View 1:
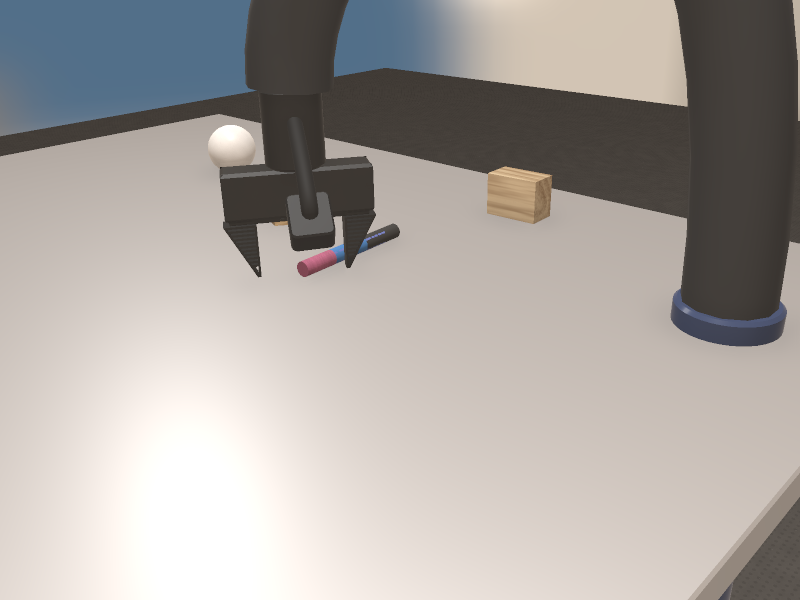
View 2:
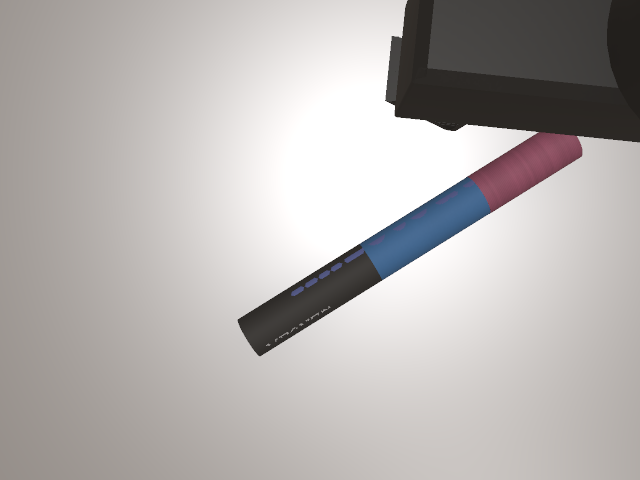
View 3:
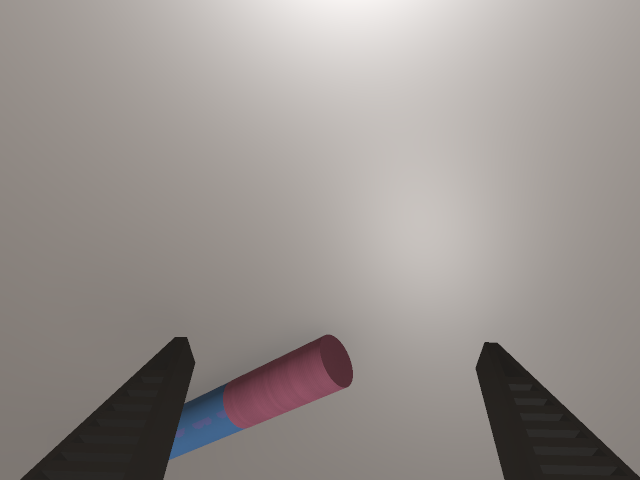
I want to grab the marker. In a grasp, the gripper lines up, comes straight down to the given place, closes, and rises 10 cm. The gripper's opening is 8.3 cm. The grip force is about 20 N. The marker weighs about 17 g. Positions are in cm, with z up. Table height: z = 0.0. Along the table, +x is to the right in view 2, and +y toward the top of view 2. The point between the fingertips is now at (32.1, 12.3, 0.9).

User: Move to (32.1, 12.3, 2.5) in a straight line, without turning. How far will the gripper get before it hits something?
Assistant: All the way
